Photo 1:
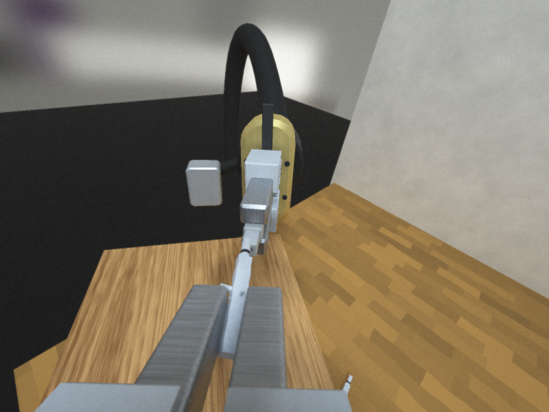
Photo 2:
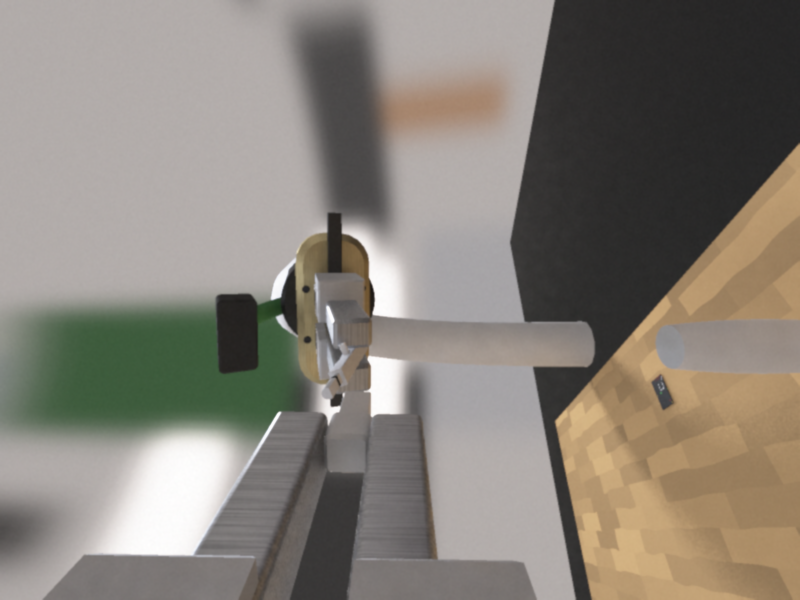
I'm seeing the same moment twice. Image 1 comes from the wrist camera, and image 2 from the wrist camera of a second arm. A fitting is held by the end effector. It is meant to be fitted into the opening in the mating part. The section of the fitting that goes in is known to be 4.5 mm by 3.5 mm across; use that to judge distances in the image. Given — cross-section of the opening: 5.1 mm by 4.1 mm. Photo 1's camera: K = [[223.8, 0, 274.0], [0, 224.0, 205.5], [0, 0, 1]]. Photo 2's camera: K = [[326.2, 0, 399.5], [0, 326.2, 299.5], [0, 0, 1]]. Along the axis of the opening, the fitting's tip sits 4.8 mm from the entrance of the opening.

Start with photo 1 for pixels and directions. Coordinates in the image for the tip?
x=247, y=240
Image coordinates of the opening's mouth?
x=249, y=250
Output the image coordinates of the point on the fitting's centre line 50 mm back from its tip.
x=230, y=347
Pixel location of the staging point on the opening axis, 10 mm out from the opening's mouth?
x=245, y=263
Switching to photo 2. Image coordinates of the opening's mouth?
x=358, y=402
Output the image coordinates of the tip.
x=327, y=393
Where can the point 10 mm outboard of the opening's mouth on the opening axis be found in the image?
x=361, y=386
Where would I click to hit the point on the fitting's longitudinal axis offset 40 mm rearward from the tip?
x=355, y=352
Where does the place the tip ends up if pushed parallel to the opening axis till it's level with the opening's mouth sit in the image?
x=324, y=401
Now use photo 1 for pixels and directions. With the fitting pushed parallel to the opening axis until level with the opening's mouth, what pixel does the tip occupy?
x=248, y=234
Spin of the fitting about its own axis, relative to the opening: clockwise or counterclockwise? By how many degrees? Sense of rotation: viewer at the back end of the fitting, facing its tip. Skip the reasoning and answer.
clockwise, 23°
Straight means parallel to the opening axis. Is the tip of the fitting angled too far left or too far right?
Too far left
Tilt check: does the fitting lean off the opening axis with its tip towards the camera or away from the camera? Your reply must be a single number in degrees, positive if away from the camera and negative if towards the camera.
-5
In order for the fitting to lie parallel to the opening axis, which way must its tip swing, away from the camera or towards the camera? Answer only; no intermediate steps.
away
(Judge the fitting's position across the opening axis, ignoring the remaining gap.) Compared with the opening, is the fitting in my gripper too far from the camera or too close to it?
It's too close to the camera.
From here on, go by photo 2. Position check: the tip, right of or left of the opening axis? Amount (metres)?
left, 0.0104 m
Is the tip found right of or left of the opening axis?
left
